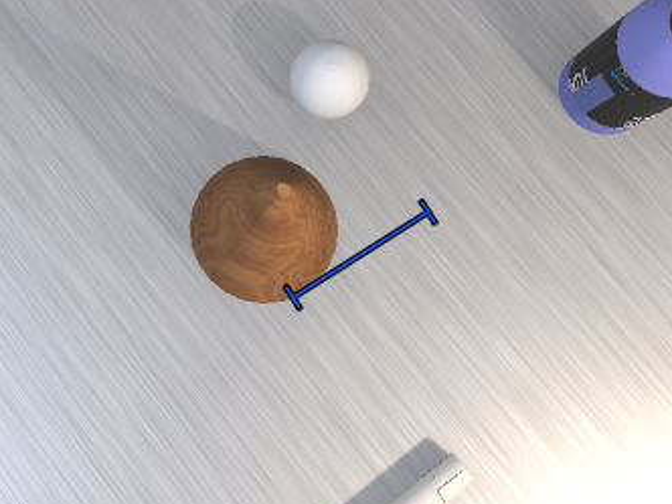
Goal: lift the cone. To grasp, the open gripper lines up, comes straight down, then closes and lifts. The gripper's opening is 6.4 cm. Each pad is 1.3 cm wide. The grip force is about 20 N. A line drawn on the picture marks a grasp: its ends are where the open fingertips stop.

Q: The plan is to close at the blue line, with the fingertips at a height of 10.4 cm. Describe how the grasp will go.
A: The fingers miss it, and close on air.
